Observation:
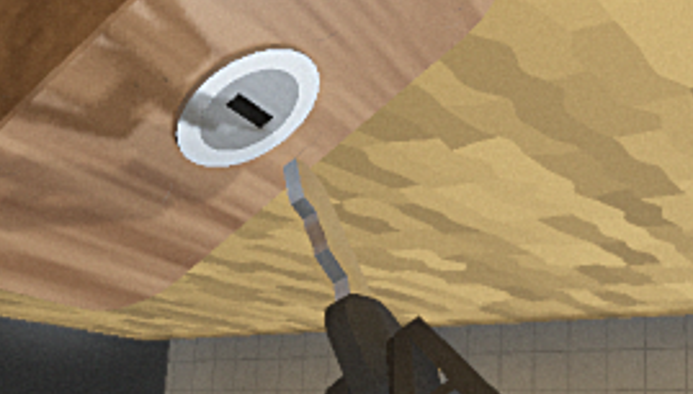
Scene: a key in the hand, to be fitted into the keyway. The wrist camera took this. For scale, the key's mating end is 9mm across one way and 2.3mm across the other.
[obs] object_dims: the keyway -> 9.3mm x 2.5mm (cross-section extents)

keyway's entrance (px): (250, 111)
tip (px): (294, 164)
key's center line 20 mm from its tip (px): (349, 291)
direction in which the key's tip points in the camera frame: [-0.38, -0.87, 0.31]
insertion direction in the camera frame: [-0.50, -0.76, 0.42]
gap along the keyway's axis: 6.7 mm
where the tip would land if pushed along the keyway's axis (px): (271, 130)
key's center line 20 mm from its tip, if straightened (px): (367, 275)
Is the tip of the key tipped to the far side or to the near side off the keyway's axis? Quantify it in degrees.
near side, 6°
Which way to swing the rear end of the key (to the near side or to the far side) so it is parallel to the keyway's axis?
near side
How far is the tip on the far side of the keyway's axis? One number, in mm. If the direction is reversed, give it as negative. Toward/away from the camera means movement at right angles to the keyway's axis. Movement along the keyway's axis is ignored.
6.7
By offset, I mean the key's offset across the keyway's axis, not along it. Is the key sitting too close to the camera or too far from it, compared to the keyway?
Too far
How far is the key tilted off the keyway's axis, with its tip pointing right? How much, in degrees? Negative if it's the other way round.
9
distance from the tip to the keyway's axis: 6.7 mm
